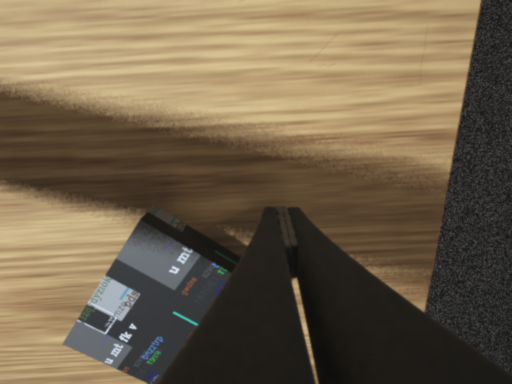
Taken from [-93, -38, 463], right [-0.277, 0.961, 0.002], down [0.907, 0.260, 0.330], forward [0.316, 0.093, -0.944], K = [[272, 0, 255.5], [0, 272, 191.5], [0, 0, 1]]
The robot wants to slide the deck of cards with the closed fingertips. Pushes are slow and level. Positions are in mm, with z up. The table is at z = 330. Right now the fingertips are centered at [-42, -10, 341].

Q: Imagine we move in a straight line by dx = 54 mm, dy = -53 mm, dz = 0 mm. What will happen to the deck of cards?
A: It slides, and turns counterclockwise by about 20° (seen from above).
